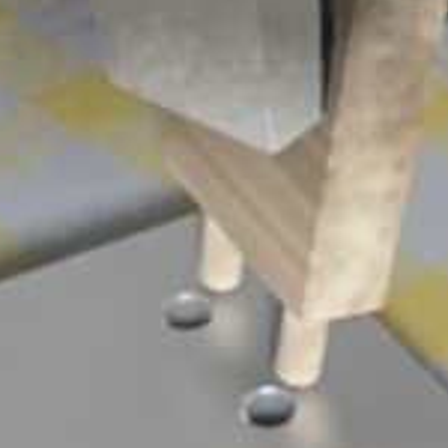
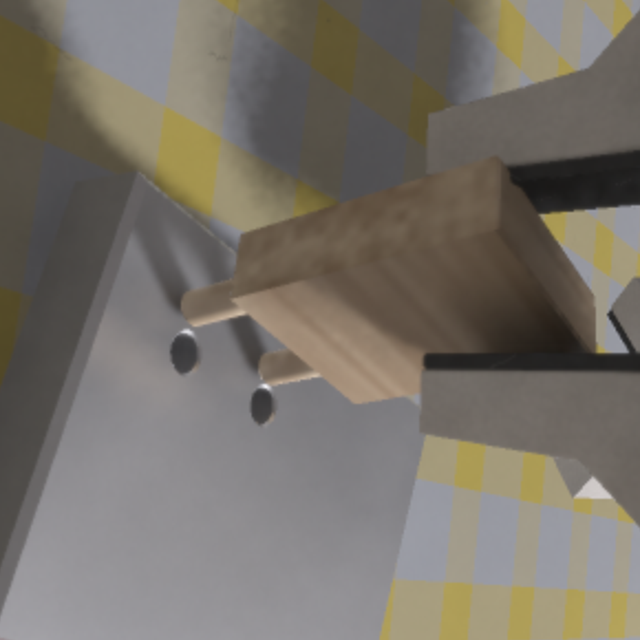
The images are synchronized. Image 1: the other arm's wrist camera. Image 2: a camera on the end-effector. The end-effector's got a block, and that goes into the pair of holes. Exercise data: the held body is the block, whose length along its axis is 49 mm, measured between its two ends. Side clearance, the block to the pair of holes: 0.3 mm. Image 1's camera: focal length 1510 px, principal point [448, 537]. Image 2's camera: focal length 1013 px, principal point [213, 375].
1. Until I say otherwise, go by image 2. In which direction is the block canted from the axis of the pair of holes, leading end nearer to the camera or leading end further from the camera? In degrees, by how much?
Nearer, 5°
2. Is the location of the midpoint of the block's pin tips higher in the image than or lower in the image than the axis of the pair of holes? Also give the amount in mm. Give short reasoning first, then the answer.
Leading end at [229, 341], pair of holes at [226, 380]
Gap along the axis ≈ 0.6 mm
Pushed straight in, it lands at [226, 341]
Its miss has a component of 39.5 px toward the top of the picture
Scale that way ≈ 6.66 px/mm
Offset = 39.5 / 6.66 = 5.9 mm
Answer: Higher, 5.9 mm
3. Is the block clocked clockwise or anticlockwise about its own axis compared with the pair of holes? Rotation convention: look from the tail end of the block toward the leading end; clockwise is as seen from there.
Clockwise
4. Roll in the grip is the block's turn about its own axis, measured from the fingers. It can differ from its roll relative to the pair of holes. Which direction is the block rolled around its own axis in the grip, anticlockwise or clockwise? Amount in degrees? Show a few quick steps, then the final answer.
Across its leading end, its midline runs from [227, 355] to [231, 326]
Square in the fingers, that would run from [231, 357] to [227, 324]
So it's rolled about 24° clockwise
Answer: Clockwise, 24°
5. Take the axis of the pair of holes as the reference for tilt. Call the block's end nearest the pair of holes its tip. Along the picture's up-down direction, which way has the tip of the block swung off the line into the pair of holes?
Downward
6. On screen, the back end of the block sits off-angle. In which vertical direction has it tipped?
Up
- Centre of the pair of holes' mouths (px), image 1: [227, 358]
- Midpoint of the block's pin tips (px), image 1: [256, 326]
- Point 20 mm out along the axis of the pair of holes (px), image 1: [215, 217]
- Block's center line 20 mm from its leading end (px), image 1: [278, 178]
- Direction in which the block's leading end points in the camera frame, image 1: [-0.21, 0.73, 0.65]
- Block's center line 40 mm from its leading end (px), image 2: [483, 282]
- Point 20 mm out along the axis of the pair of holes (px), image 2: [337, 382]
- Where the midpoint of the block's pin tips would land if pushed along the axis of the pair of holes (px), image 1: [256, 330]
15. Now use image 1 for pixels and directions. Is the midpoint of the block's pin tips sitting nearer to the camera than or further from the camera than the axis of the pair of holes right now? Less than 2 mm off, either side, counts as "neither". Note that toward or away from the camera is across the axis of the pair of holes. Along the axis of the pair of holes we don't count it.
Further
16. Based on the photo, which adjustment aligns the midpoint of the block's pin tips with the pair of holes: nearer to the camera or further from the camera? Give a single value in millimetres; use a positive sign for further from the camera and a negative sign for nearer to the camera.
-4.7
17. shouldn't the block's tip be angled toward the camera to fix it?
no
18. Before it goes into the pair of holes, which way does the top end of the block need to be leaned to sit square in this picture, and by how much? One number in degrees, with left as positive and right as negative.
10°
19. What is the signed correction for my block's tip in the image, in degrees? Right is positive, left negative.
10°
